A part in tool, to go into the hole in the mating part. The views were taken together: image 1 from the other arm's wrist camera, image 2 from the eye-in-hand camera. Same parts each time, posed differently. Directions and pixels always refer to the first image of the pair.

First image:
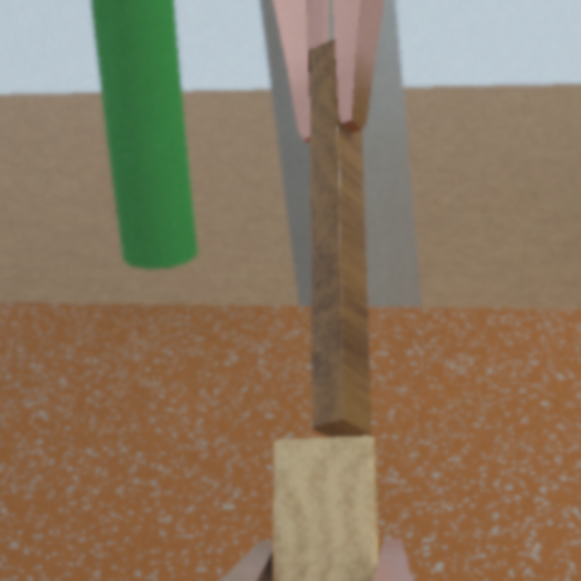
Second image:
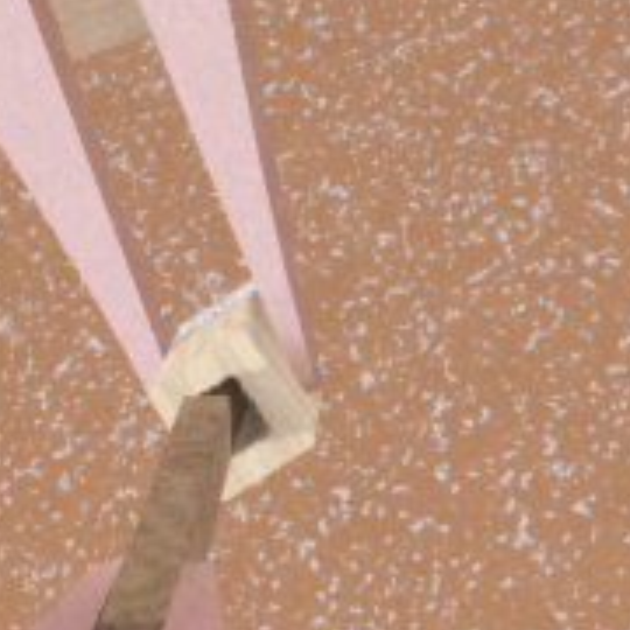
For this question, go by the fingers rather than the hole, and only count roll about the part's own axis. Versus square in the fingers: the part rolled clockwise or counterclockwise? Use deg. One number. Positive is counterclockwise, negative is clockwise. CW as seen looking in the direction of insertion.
0
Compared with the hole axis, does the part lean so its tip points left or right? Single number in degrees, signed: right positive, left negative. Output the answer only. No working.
0
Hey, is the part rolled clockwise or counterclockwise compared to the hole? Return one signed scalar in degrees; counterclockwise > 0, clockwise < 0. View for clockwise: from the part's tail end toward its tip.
-32
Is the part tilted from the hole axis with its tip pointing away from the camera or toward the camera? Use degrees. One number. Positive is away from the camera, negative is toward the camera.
-1
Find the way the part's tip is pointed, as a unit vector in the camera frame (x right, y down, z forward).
[0.08, 0.89, -0.46]
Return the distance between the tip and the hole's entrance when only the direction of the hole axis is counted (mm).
4.0 mm

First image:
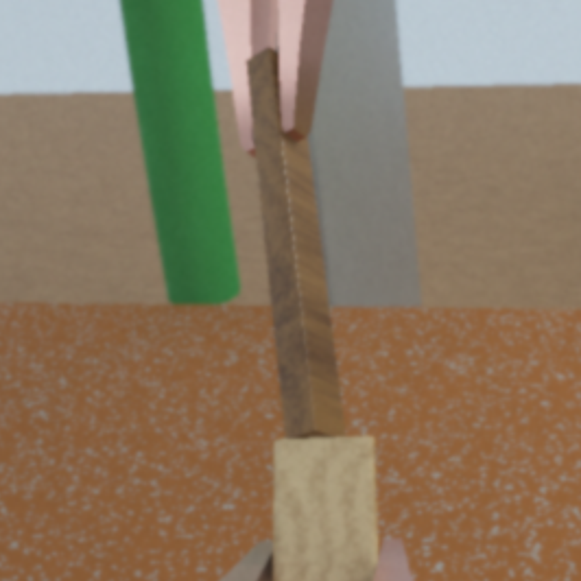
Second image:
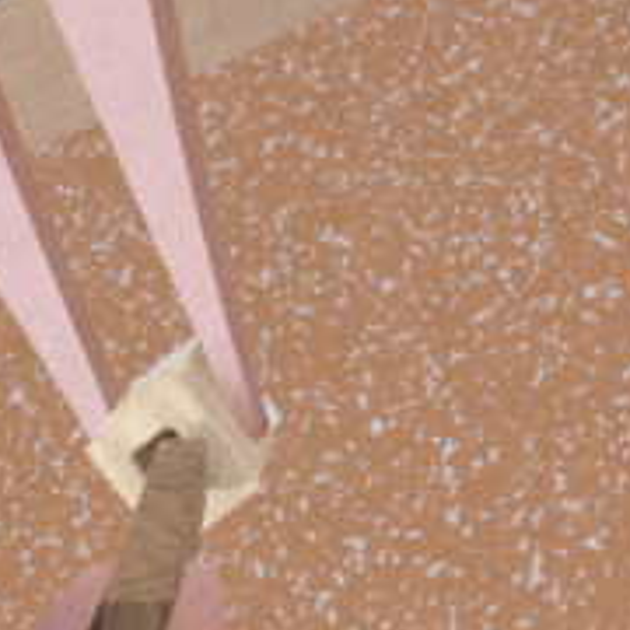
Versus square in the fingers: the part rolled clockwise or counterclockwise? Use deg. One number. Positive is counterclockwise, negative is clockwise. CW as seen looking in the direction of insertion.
0
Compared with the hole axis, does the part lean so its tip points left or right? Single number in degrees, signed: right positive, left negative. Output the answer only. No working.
6
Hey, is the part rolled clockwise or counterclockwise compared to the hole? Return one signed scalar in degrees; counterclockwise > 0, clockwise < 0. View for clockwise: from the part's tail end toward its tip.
-36
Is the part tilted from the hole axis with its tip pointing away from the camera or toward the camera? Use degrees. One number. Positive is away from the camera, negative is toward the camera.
0
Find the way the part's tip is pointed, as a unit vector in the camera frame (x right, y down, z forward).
[0.17, 0.89, -0.43]
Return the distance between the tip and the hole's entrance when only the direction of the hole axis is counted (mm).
3.3 mm

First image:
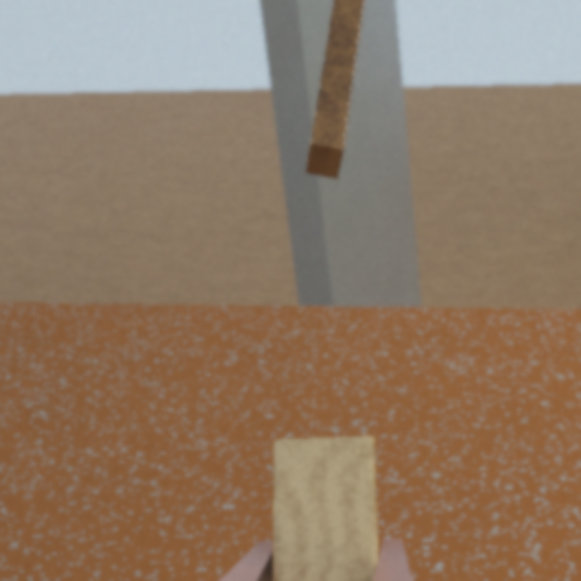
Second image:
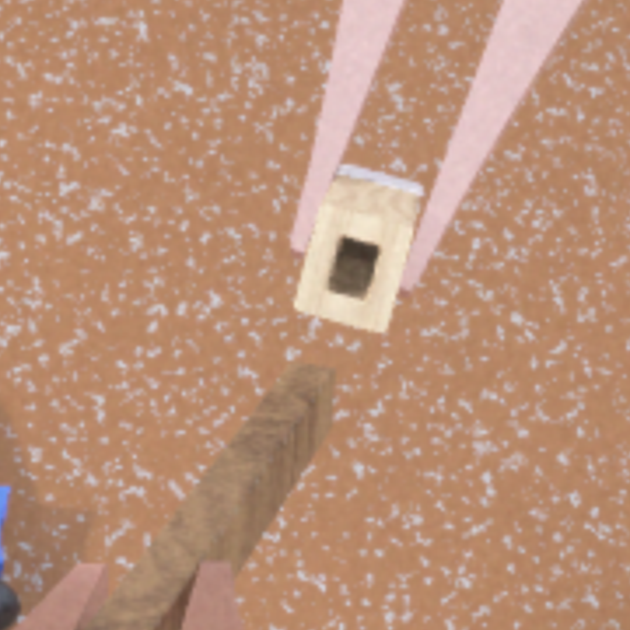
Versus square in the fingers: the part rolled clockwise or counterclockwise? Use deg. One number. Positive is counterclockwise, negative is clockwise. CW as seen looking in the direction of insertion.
-6
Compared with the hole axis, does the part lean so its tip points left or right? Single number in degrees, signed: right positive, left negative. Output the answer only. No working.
-7
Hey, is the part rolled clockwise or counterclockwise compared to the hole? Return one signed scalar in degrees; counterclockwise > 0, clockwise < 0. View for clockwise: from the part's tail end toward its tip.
9
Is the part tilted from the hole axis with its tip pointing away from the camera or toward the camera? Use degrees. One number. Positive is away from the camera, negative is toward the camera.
-5
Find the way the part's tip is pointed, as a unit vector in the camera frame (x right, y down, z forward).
[-0.04, 0.84, -0.54]
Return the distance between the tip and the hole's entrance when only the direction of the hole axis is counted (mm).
60.4 mm

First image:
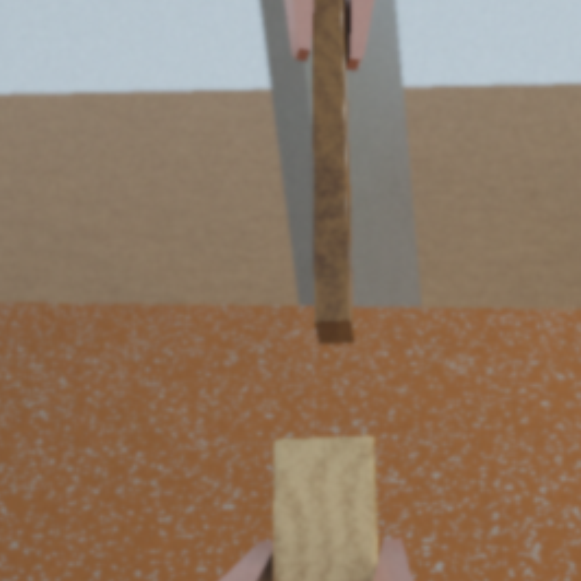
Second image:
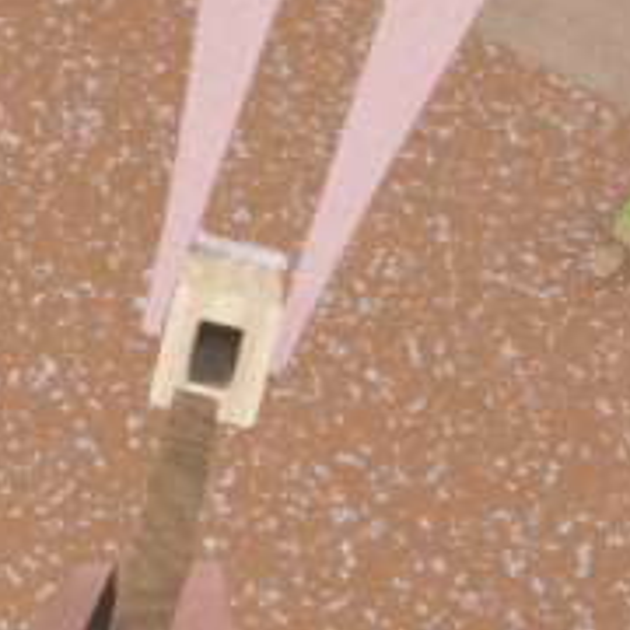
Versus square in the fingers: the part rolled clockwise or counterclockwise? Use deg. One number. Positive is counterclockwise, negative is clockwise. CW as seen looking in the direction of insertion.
-18
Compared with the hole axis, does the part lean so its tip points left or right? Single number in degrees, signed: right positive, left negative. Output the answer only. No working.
0
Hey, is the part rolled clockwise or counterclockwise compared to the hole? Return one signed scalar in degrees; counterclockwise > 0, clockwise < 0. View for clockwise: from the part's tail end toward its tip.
-3
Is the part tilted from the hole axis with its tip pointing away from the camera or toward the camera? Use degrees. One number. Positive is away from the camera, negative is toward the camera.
0
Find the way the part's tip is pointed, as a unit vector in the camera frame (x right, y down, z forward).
[0.08, 0.89, -0.45]
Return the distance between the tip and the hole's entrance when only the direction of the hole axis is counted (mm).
24.4 mm

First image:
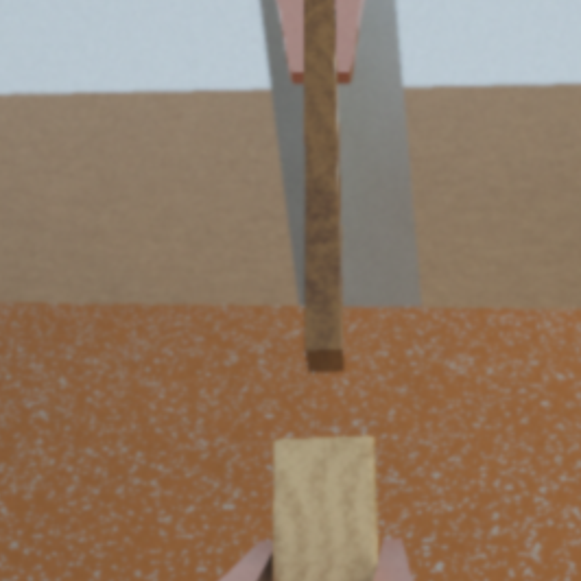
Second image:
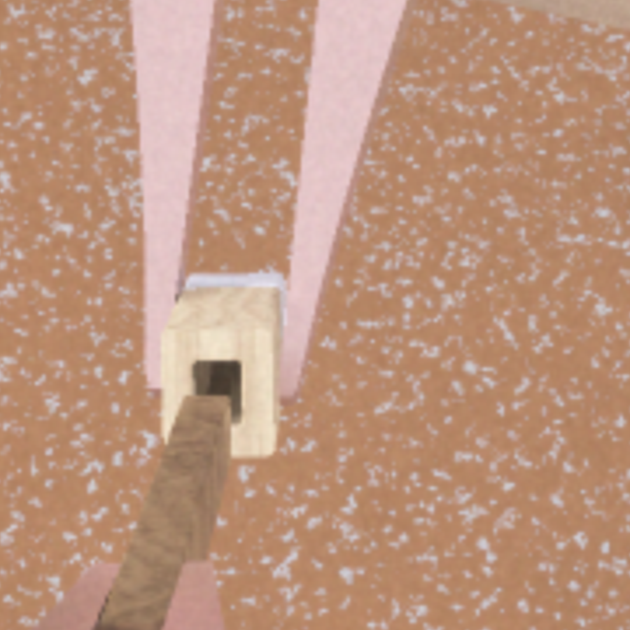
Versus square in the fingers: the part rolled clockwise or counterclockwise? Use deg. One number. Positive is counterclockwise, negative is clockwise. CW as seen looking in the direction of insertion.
0
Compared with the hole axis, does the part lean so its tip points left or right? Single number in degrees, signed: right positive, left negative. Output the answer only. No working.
0
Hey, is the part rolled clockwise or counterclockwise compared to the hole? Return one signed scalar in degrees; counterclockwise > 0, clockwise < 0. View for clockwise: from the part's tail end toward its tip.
0
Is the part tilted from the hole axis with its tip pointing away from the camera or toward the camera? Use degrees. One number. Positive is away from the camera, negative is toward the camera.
0
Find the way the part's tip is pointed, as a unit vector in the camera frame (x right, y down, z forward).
[0.08, 0.89, -0.45]
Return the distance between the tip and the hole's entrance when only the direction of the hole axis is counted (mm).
17.4 mm

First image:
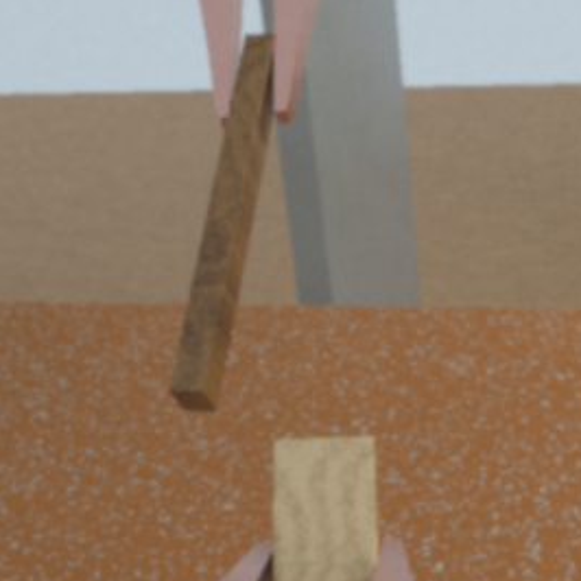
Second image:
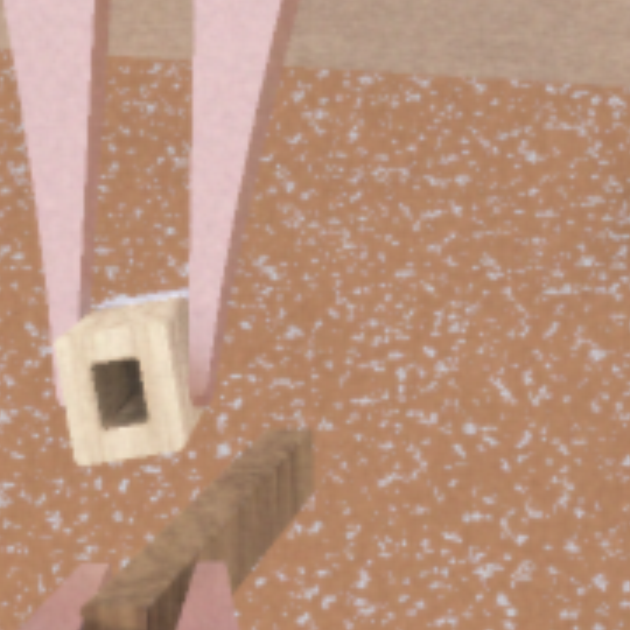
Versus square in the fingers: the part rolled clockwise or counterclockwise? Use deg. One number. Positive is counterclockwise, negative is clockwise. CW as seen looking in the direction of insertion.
0
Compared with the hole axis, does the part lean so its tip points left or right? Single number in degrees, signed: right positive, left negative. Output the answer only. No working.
-8
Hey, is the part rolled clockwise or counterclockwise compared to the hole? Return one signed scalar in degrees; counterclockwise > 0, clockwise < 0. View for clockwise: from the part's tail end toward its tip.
-8
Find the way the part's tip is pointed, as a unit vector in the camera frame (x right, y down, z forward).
[-0.07, 0.89, -0.45]
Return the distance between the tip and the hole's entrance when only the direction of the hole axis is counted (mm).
15.3 mm
